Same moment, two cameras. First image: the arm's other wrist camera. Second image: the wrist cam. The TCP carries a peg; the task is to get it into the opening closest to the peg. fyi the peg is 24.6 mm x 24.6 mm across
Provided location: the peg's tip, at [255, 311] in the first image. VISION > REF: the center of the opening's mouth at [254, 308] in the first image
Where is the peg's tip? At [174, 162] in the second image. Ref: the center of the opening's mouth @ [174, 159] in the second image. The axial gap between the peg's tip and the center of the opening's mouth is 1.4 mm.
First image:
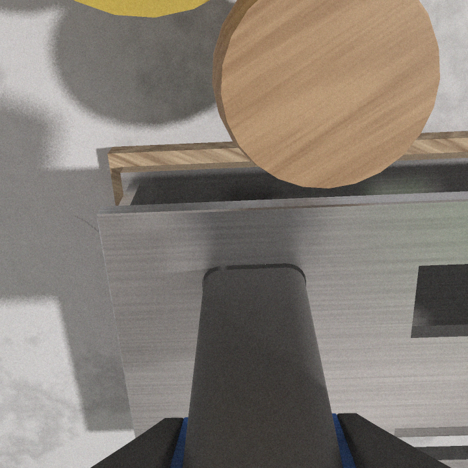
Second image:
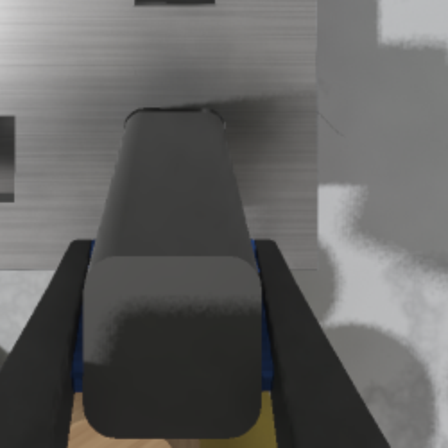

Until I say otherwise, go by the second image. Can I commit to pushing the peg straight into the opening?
Yes. It's lined up and straight, so slide it straight in.
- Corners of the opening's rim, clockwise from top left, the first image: [200, 266], [306, 262], [305, 348], [207, 351]
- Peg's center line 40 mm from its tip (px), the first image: [260, 436]
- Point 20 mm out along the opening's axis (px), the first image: [257, 360]
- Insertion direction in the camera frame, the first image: [0.01, -0.44, 0.90]
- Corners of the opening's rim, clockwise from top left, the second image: [123, 107], [225, 108], [225, 211], [123, 211]
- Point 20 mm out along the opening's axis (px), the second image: [174, 200]
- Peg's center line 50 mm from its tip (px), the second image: [172, 304]
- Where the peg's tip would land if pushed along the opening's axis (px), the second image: [174, 159]
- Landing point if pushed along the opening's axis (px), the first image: [255, 308]
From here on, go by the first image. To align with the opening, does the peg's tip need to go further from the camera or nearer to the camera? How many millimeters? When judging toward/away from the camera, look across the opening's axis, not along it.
0.0 mm
